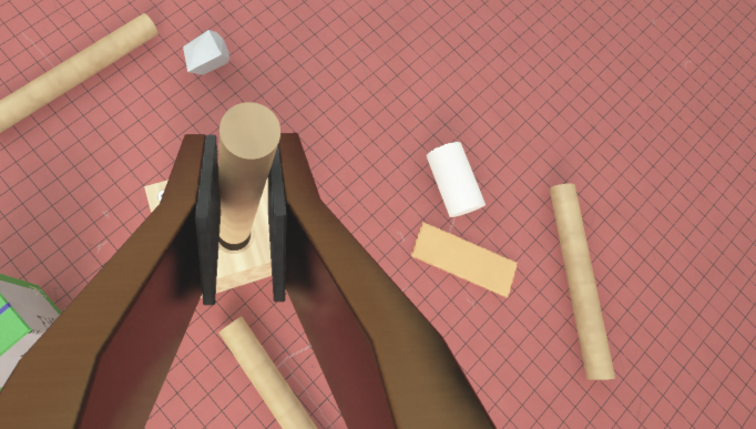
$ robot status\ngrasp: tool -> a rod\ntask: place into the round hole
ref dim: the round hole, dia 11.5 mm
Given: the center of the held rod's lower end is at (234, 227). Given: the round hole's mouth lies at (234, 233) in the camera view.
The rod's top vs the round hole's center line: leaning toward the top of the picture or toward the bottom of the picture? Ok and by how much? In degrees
0°
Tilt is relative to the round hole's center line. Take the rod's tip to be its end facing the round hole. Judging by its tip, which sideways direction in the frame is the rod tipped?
Left
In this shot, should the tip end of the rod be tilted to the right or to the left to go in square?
It should be tilted to the right.
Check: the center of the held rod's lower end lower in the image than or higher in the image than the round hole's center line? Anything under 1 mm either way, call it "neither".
neither
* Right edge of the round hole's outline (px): (251, 233)
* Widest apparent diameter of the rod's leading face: 34 px
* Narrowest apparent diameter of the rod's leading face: 33 px
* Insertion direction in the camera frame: [-0.13, 0.29, 0.95]
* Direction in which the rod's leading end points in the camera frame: [-0.17, 0.29, 0.94]
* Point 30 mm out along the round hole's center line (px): (233, 212)
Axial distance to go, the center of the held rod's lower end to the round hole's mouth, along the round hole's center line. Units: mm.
Unclear when looking along the axis: about 2 to 21 mm. A side view would settle it.
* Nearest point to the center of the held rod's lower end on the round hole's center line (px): (234, 227)
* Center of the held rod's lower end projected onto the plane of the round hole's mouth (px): (234, 233)
